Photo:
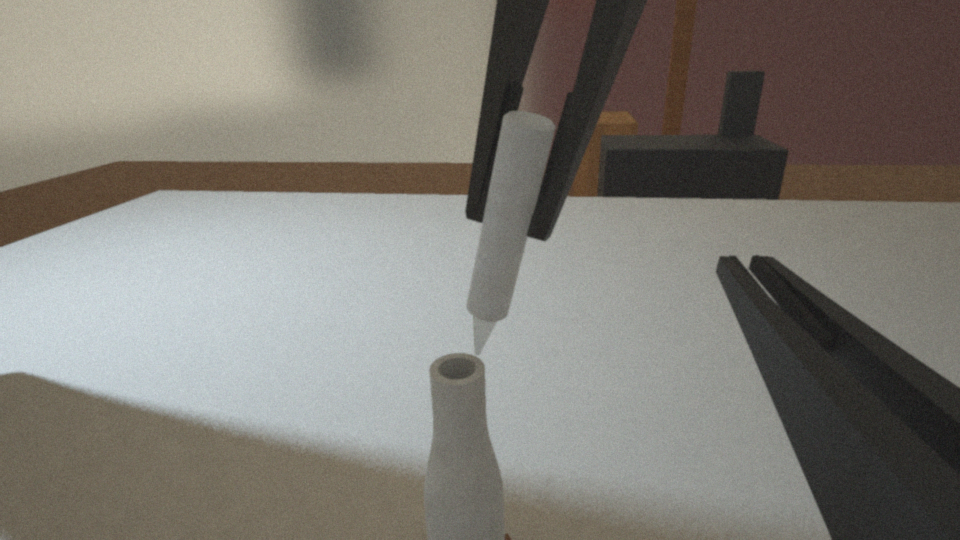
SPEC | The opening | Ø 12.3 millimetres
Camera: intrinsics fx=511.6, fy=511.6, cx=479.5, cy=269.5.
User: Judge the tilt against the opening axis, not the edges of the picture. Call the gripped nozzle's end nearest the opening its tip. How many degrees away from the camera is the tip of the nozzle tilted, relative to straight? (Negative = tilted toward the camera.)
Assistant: 8°
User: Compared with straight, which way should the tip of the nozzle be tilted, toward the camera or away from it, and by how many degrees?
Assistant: Toward the camera, 8°
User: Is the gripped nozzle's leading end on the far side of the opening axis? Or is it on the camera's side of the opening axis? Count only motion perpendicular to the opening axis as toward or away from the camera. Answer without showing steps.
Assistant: far side
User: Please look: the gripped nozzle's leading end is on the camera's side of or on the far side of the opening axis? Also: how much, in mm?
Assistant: 5.7 mm to the far side
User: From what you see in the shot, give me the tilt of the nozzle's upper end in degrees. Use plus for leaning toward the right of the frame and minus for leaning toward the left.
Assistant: 11°
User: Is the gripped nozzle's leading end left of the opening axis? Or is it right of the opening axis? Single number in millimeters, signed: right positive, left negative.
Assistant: 6.7
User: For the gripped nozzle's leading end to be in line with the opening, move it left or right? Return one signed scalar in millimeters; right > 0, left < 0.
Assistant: -6.7
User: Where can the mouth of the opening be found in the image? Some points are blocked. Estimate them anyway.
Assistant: (457, 368)
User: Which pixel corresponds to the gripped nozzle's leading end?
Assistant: (477, 353)
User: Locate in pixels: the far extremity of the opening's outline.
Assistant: (457, 357)
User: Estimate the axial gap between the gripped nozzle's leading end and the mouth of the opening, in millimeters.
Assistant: 1.5
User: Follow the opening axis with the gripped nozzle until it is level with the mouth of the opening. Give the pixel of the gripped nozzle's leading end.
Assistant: (477, 357)
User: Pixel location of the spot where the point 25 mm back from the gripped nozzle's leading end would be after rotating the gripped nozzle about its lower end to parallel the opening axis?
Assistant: (474, 285)
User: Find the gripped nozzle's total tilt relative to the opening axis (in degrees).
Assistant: 14
